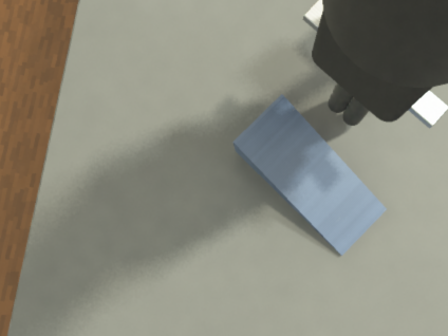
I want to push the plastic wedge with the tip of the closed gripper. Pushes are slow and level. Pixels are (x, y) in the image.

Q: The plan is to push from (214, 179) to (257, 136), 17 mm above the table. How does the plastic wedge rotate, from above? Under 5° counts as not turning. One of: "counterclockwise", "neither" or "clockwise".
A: clockwise
